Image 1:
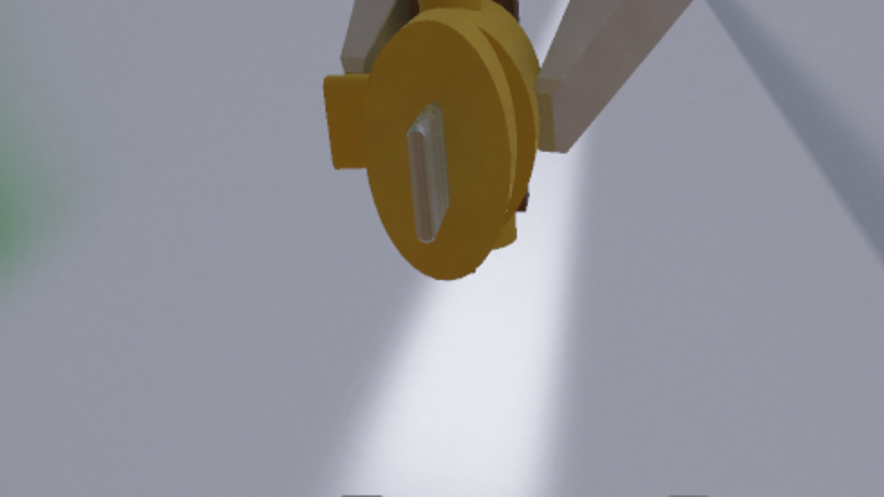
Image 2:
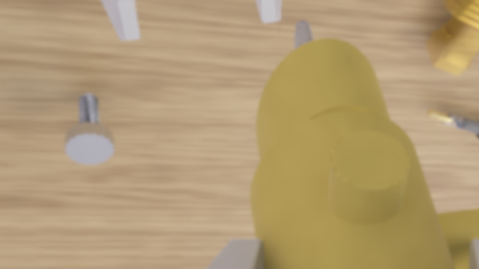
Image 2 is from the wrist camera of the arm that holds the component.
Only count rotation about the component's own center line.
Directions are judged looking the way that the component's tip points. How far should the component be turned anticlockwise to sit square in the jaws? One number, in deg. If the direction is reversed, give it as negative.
6
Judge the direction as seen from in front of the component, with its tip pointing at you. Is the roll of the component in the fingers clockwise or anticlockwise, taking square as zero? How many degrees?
6° anticlockwise
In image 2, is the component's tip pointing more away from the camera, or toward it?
away
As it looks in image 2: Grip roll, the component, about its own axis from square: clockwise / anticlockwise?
clockwise
